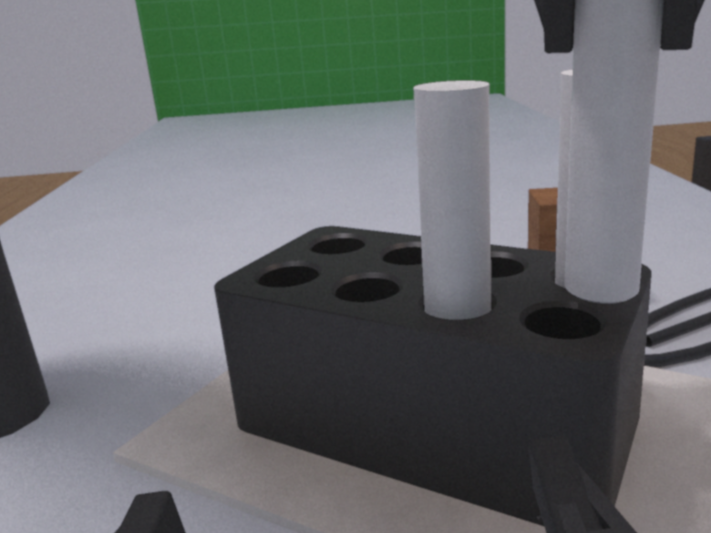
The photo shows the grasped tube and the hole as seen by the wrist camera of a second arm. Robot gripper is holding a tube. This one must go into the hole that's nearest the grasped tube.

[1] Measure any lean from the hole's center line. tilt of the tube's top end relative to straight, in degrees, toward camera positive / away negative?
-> +2°
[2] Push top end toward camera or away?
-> away
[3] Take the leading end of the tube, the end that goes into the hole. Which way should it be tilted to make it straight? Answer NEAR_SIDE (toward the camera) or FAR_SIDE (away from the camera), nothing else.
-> NEAR_SIDE
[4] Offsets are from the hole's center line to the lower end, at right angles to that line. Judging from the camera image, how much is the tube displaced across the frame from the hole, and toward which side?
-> 11 mm toward the right
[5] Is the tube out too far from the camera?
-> Yes
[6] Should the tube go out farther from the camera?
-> No
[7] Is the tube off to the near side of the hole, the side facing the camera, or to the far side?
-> far
